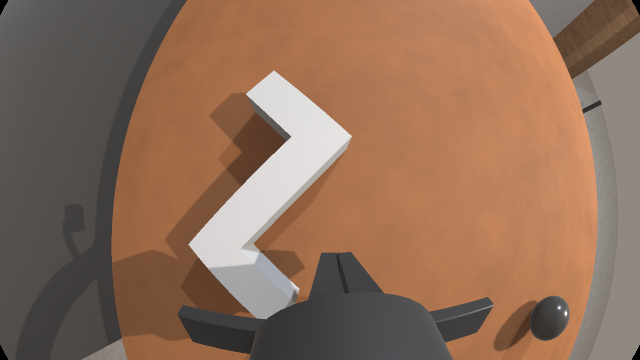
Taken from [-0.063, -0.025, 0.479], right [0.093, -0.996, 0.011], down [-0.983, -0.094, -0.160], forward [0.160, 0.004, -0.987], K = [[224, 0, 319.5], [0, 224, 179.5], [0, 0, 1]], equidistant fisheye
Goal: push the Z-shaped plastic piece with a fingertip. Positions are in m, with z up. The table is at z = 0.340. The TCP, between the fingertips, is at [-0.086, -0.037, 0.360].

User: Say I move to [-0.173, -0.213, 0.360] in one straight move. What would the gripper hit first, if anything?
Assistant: Nothing

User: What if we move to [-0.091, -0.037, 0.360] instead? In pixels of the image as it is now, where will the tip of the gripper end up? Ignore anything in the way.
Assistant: [334, 269]

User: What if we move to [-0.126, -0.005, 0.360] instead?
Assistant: [272, 320]

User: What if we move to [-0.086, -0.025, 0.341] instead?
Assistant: [313, 253]
